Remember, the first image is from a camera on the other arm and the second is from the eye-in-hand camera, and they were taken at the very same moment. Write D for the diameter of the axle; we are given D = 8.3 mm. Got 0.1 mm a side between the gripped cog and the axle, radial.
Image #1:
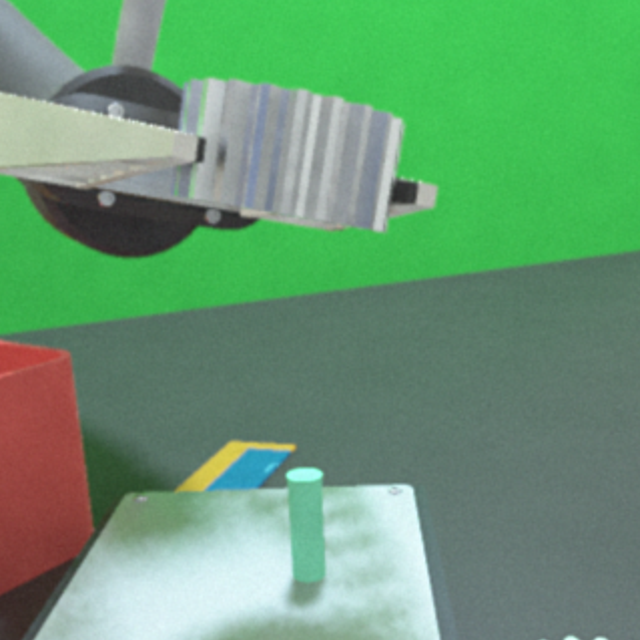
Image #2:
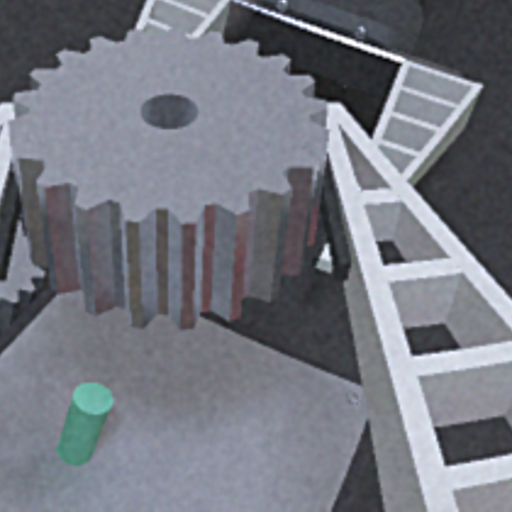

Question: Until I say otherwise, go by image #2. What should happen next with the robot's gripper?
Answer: Tilt the gripped cog's upper end 12.5° right and 2.7° away from the camera, pivoting on its lower end. Move the gripped cog 2 mm left and 1 mm away from the camera. Then guide it straight on.
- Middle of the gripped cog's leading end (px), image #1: (279, 213)
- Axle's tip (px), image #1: (304, 474)
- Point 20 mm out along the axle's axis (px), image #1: (300, 393)
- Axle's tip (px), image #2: (93, 398)
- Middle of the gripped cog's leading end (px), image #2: (169, 218)
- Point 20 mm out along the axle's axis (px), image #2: (110, 348)
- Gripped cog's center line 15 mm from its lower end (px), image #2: (169, 150)
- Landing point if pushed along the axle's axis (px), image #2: (104, 403)
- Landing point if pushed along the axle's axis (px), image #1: (293, 475)
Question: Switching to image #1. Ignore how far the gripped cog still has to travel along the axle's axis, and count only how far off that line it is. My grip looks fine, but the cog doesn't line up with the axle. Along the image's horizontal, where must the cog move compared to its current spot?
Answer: To the right of it.
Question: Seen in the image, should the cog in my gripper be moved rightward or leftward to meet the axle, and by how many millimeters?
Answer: Rightward, 3 mm
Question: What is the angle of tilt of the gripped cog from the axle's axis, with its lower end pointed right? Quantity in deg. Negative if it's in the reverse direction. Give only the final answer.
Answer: -11.8
